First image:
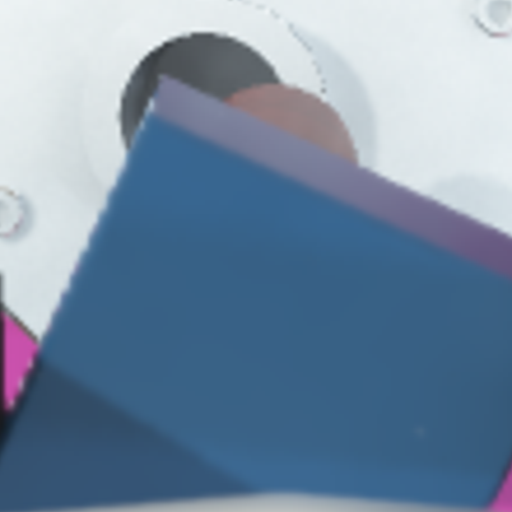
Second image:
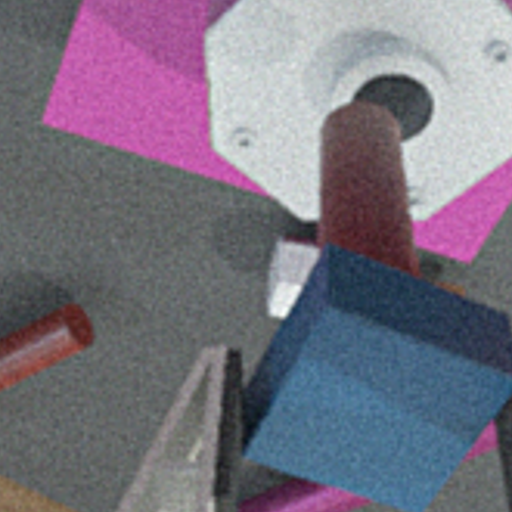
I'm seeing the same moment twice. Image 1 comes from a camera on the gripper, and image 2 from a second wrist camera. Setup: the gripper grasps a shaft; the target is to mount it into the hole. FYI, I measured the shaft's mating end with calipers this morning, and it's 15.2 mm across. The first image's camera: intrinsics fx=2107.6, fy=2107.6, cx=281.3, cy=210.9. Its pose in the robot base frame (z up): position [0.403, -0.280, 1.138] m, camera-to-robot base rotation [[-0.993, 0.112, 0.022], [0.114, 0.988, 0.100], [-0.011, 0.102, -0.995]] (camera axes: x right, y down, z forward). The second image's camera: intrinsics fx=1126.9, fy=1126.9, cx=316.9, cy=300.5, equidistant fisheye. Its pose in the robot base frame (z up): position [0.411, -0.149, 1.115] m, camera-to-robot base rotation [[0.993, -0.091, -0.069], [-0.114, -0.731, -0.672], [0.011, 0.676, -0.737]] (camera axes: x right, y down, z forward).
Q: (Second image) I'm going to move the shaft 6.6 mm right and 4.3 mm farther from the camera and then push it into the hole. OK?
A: No. Swing the shaft's rear end 7° farther from the camera, pivoting on its leading end. Then make that move, and push it straight in.
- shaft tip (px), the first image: [273, 166]
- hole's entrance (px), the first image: [204, 117]
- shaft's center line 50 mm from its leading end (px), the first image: [270, 308]
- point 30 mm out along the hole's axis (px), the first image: [187, 138]
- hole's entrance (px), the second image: [391, 109]
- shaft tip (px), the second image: [359, 138]
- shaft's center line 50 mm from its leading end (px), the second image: [370, 299]
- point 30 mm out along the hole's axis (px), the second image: [402, 202]
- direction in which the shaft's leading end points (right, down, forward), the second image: [0.00, -0.59, 0.81]
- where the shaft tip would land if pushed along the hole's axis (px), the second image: [356, 93]
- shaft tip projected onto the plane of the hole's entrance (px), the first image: [275, 153]
